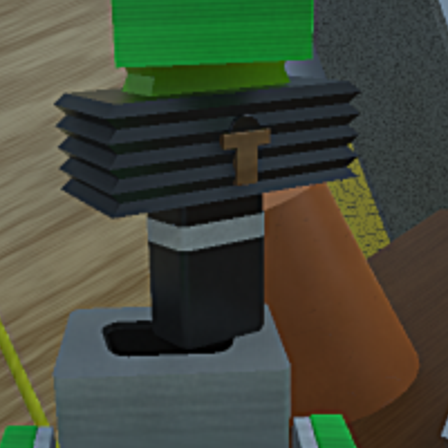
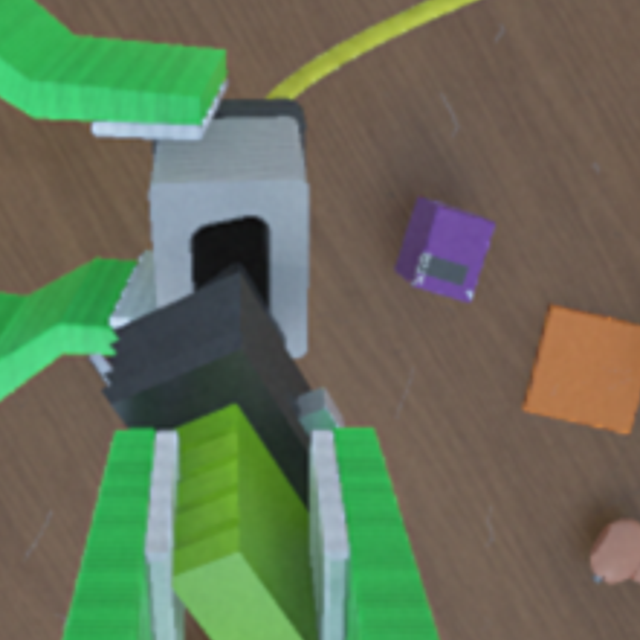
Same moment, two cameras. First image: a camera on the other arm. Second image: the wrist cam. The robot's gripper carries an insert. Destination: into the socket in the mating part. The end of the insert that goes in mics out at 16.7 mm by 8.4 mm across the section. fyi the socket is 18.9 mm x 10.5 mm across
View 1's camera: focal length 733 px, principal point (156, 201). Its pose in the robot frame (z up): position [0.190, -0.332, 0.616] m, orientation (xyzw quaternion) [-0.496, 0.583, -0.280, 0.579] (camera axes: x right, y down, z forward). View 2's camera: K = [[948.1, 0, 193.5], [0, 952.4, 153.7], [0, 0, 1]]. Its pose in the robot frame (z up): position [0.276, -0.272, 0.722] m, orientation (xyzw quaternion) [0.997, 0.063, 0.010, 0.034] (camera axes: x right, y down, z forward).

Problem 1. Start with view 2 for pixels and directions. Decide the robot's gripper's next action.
Turn the insert 27 degrees clockwise, as seen from its back end. Move the insert 1 mm left and 6 mm towards the camera. Then guide it straight in.
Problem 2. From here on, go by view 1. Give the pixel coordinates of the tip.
(212, 330)
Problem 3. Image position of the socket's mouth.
(169, 336)
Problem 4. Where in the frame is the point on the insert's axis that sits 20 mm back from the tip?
(209, 200)
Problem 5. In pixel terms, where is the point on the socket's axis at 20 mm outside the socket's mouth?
(164, 205)
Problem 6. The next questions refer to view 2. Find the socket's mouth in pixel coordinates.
(231, 274)
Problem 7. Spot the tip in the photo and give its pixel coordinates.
(240, 309)
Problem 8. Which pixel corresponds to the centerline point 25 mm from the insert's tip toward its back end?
(243, 418)
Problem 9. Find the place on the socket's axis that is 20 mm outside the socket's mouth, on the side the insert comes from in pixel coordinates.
(231, 354)
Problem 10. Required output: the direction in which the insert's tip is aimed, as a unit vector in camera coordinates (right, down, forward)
[0.03, -0.43, 0.90]
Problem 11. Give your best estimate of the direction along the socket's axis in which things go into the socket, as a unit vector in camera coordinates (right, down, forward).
[0.03, -0.43, 0.90]
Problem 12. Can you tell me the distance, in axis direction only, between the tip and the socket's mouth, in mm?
0
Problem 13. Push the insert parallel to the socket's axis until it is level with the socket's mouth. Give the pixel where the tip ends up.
(240, 309)
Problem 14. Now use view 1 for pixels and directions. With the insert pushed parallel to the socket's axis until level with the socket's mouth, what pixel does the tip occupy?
(212, 331)
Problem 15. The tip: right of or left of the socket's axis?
Right
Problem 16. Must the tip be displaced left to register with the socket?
Yes
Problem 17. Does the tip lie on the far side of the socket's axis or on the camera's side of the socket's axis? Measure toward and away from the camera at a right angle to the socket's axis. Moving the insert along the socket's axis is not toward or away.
Far side
